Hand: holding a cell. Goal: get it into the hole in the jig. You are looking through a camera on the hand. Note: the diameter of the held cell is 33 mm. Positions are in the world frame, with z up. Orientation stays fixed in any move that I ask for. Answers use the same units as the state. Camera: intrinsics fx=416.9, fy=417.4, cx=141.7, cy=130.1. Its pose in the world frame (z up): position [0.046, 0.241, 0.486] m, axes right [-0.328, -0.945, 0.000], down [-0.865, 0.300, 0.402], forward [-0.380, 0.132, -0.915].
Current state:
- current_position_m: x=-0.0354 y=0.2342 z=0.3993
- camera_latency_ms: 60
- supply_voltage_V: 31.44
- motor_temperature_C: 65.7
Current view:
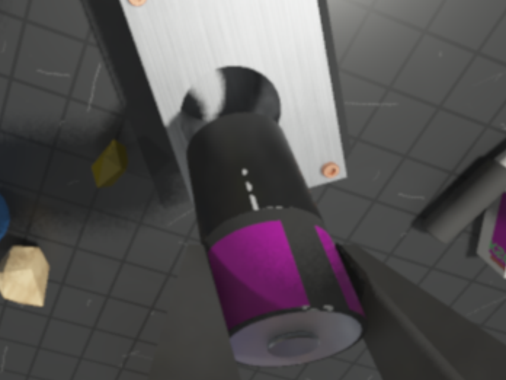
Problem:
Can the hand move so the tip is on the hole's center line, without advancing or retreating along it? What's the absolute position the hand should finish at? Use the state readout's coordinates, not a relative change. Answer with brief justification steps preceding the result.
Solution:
Now at x=-0.0354 y=0.2342 z=0.3993
Move by x=0.0070 y=-0.0026 z=0.0000
x: -0.0354 + 0.0070 = -0.0284
y: 0.2342 - 0.0026 = 0.2316
z: 0.3993 + 0.0000 = 0.3993
So: x=-0.0284 y=0.2316 z=0.3993

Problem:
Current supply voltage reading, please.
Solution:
31.44 V

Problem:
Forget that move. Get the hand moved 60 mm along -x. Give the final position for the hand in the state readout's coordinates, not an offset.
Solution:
x=-0.0954 y=0.2342 z=0.3993
